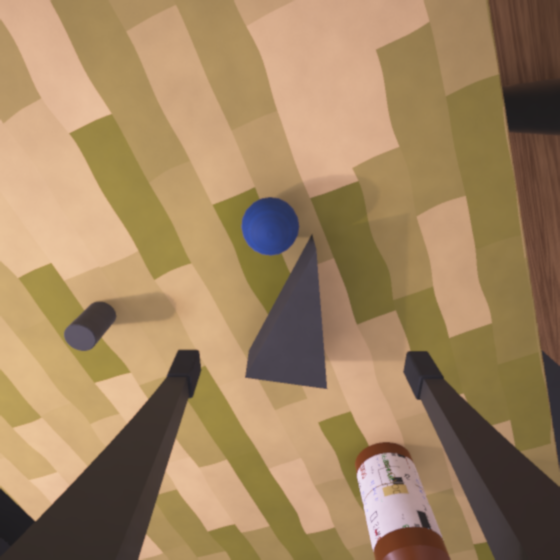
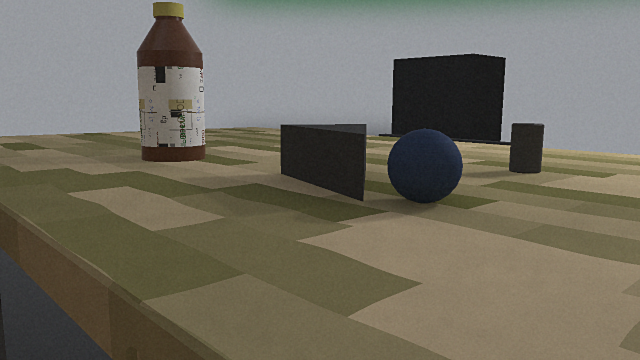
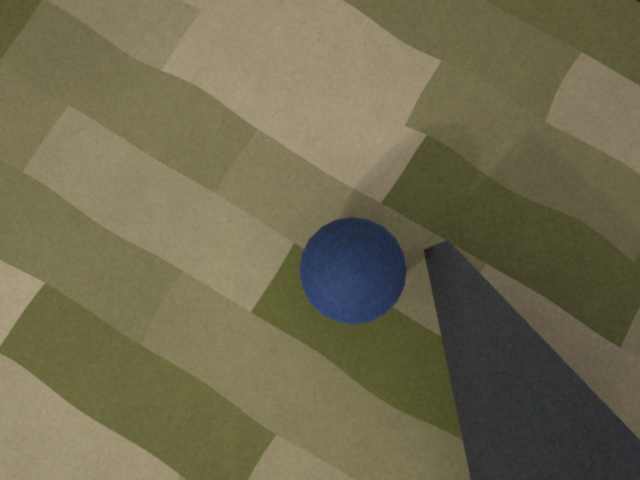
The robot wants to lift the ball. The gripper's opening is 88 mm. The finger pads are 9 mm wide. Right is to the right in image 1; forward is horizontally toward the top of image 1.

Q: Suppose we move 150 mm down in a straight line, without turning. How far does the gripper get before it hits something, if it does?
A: All the way
